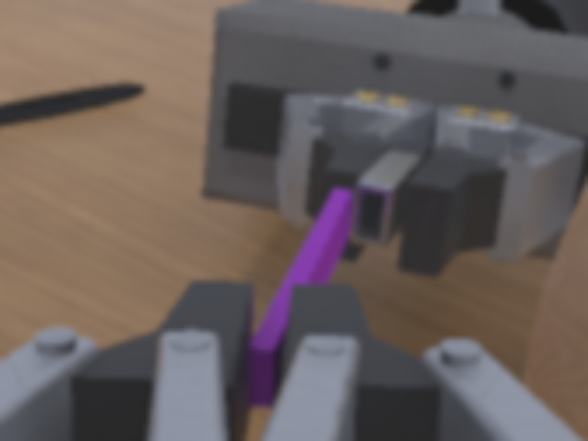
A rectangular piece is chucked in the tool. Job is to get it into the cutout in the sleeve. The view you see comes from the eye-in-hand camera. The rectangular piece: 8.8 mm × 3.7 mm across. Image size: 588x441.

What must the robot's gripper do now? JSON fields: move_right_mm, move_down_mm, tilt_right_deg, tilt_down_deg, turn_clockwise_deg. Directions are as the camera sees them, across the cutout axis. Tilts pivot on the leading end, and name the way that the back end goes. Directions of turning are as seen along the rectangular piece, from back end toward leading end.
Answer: {"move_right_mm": 5.8, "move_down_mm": 0.6, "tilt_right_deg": -6, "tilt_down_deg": -2, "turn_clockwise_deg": 4}
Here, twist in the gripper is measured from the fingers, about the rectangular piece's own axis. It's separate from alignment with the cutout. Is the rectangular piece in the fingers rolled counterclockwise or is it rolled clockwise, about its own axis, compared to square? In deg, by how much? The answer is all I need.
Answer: 0°
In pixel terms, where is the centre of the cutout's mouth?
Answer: [371, 215]
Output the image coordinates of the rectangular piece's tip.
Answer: [342, 210]
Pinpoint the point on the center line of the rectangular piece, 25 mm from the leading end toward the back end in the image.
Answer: [320, 255]
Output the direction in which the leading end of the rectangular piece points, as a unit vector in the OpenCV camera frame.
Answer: [0.16, -0.28, 0.94]
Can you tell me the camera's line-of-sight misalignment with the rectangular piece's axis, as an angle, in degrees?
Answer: 20
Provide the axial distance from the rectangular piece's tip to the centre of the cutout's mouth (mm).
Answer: 0.4
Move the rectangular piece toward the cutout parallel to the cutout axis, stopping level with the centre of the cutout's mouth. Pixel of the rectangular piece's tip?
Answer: [342, 210]
